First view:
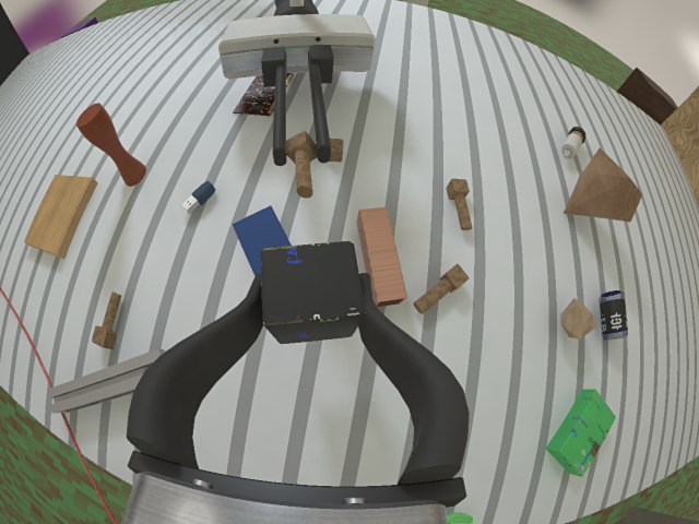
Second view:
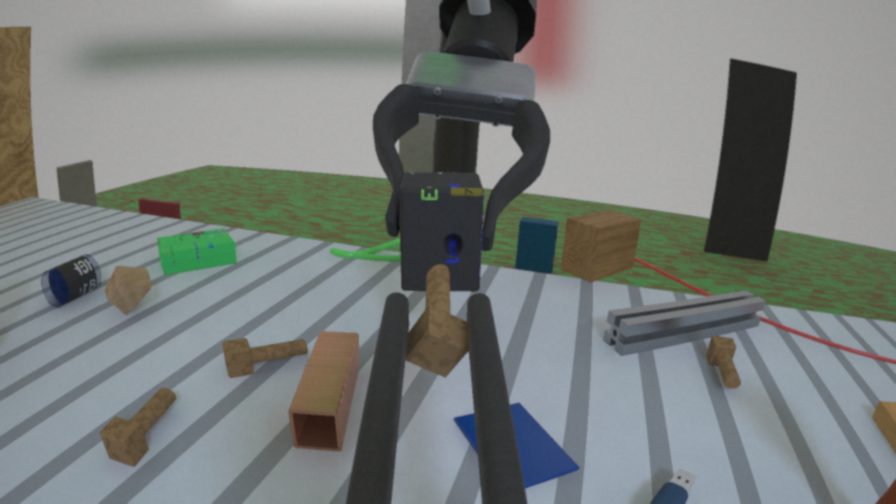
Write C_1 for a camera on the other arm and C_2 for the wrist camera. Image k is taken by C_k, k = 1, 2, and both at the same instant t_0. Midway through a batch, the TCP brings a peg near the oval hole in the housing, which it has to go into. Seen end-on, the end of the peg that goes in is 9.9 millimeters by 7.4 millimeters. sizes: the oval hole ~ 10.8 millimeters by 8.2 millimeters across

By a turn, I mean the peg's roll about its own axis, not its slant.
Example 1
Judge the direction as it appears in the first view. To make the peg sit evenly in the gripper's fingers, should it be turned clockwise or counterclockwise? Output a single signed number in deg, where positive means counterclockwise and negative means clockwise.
-30.6
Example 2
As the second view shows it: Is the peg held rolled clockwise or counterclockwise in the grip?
Clockwise
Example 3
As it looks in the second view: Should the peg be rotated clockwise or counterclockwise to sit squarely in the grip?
Counterclockwise
